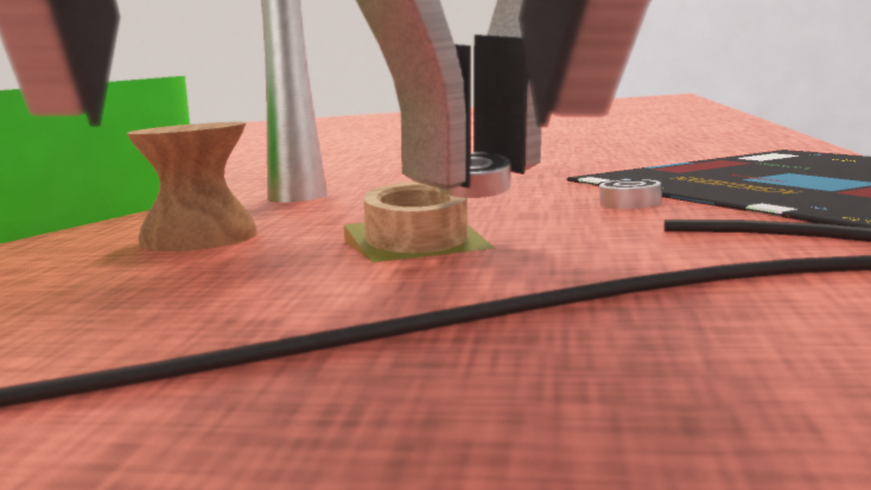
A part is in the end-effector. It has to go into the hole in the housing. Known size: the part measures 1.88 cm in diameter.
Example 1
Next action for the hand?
Tilt the part's back end 3 degrees further from the camera, pivoting on its leading end. Shift the part 15.7 mm to the left and 9.5 mm further from the camera. Then guide it straight in.
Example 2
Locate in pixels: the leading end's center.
(474, 186)
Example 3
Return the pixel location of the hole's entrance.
(415, 195)
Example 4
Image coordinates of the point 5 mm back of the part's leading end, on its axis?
(473, 168)
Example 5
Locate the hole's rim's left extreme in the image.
(380, 196)
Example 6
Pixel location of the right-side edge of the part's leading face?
(510, 185)
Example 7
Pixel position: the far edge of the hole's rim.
(416, 186)
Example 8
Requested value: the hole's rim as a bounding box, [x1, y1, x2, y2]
[380, 186, 450, 205]
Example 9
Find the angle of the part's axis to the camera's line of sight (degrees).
71
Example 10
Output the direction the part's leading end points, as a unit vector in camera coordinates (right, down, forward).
[0.07, 0.93, 0.36]
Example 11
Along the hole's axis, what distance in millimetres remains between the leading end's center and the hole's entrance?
5.1 mm
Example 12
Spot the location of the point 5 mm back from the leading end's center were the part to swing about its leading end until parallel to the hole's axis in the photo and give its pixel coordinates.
(474, 167)
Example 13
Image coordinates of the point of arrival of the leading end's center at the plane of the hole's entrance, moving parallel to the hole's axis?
(474, 204)
